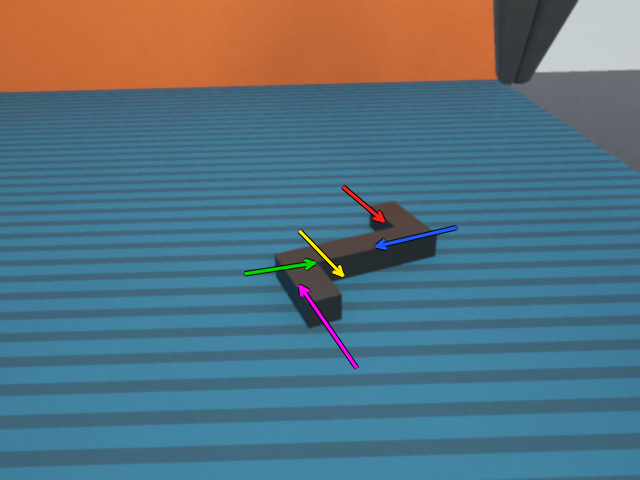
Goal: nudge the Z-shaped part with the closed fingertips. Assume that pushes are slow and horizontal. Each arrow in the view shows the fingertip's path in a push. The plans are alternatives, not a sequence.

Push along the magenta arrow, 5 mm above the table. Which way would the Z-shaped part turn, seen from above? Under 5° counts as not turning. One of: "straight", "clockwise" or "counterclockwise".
clockwise

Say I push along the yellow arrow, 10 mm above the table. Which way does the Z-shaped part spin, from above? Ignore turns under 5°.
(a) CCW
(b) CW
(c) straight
a
